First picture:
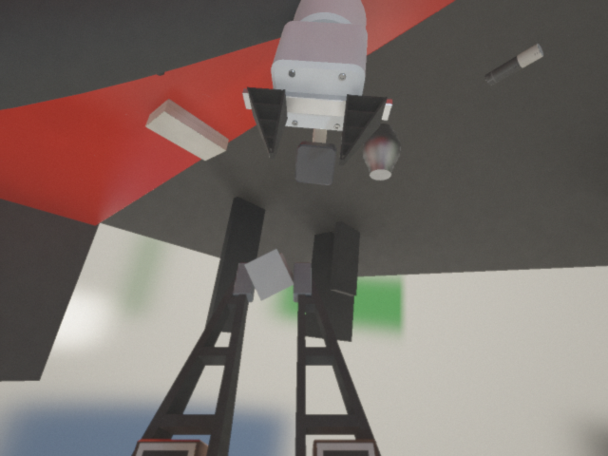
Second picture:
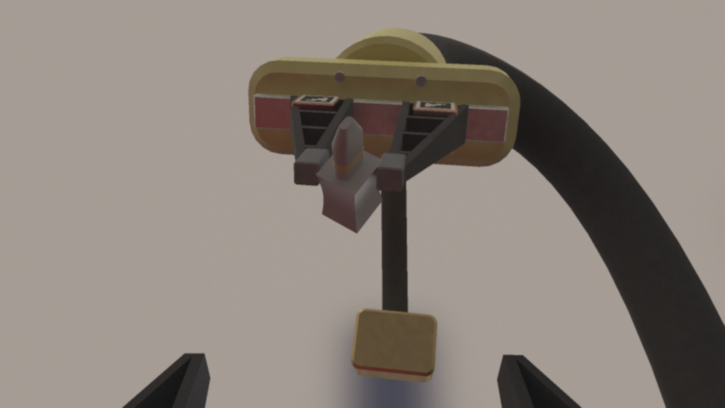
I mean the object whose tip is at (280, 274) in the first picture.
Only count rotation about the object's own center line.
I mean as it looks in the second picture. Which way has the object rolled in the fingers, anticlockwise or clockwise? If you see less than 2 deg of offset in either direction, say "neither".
clockwise
